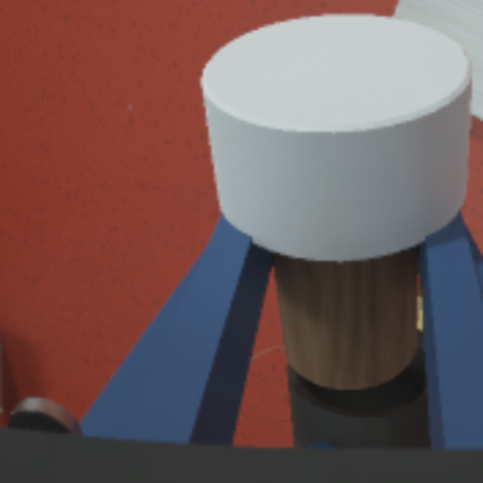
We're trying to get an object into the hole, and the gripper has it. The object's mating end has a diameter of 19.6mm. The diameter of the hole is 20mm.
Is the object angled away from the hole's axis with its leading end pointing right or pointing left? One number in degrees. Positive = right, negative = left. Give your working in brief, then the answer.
Leading end at [350, 340]
30 mm back along its center line: [341, 165]
If it were straight, that would be at [345, 150]
The difference has a component of 4.2 px left
At about 7.97 px/mm, that's 4.2 / 7.97 = 0.5 mm
Its back end leans asin(0.5 / 30) = 1° that way, so its leading end points right
=> +1
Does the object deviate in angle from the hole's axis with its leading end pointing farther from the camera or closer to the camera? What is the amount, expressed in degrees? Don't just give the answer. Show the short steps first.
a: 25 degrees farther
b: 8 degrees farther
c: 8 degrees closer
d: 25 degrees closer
If it were straight, the object would be seen about 53° from end-on
It's seen about 45° from end-on
Its back end leans 53 - 45 = 8° closer to the camera, so its leading end points farther from the camera
=> b
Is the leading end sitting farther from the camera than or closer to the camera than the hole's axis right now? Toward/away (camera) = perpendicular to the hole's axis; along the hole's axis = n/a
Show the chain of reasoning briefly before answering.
Leading end at [350, 340], hole at [367, 363]
Gap along the axis ≈ 7.2 mm
Pushed straight in, it lands at [351, 377]
Its miss has a component of 14.1 px closer to the camera
Scale that way ≈ 4.08 px/mm
Offset = 14.1 / 4.08 = 3.5 mm
=> Closer
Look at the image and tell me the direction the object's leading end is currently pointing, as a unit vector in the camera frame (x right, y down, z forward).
[0.02, 0.84, 0.54]
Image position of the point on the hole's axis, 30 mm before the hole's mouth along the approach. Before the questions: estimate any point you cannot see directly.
[365, 189]
